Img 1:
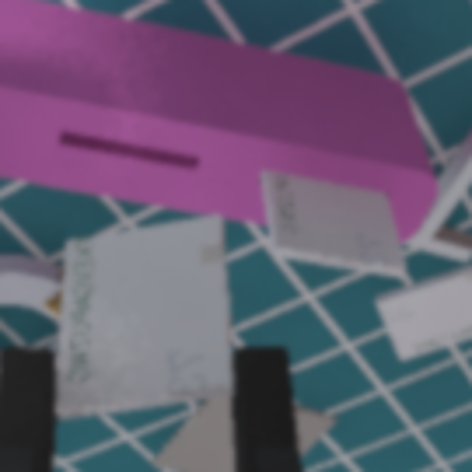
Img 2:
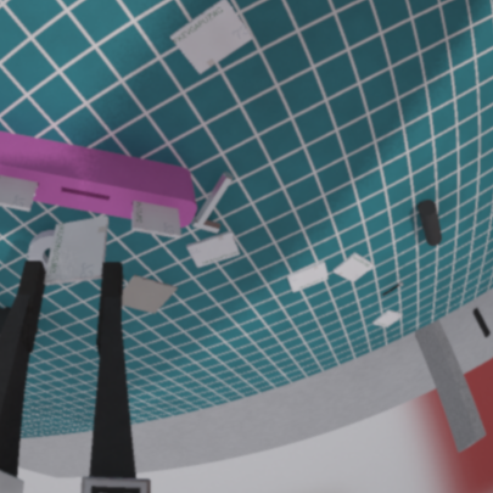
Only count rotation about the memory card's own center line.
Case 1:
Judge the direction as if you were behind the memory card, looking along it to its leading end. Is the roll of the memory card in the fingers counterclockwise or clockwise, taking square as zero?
Counterclockwise
